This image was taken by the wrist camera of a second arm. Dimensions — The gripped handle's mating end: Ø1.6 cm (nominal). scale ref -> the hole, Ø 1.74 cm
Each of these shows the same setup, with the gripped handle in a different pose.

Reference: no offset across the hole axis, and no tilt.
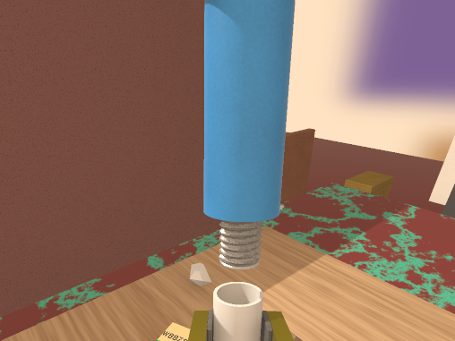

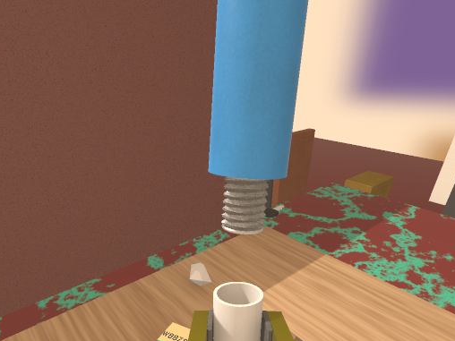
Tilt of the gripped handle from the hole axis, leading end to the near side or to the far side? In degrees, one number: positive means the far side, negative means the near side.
-0.8

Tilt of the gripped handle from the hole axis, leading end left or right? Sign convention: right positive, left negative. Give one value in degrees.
-2.6

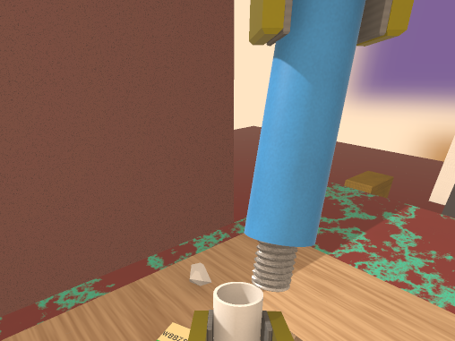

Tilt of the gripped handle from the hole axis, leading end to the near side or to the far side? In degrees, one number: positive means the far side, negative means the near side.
-6.6

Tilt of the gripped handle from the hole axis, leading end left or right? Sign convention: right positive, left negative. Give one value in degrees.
-5.5

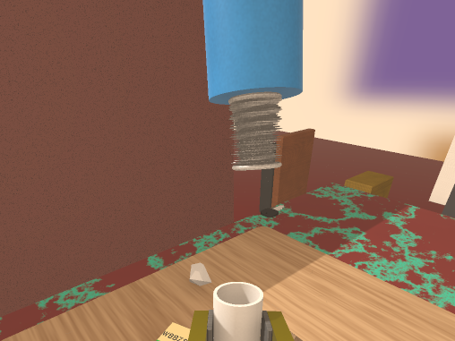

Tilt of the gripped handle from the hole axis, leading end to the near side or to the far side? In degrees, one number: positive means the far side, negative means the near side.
-3.6

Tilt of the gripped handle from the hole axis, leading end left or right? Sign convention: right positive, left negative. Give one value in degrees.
4.9

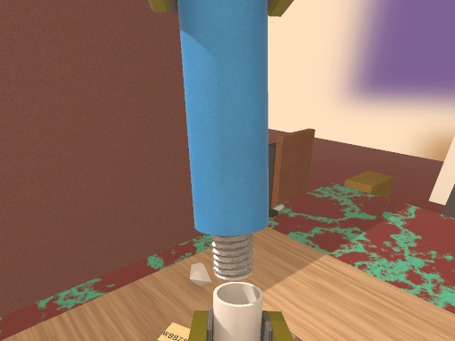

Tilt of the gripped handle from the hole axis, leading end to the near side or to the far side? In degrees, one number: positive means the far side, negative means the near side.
0.3

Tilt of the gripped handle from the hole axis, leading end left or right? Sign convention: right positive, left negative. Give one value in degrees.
3.6

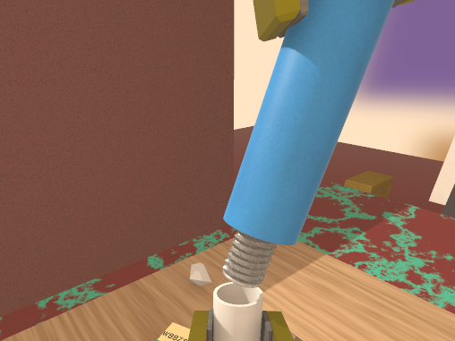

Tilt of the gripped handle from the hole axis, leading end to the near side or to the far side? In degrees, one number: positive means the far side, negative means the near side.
-3.3

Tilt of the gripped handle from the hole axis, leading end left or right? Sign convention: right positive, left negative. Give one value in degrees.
-16.5

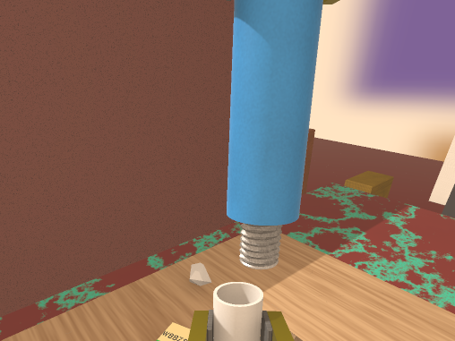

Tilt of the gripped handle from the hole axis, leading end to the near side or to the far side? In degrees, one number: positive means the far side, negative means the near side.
2.0

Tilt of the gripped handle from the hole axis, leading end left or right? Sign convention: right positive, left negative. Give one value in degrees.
-0.3

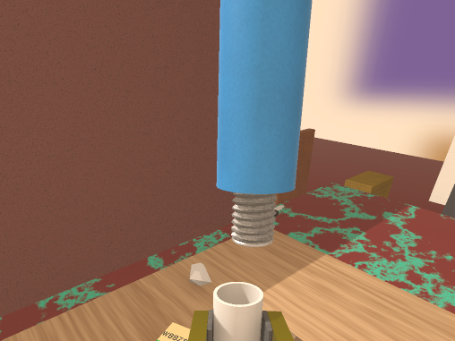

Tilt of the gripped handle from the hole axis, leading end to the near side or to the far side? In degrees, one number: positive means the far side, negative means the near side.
0.0

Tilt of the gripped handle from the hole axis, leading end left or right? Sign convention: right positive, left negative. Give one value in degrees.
0.0
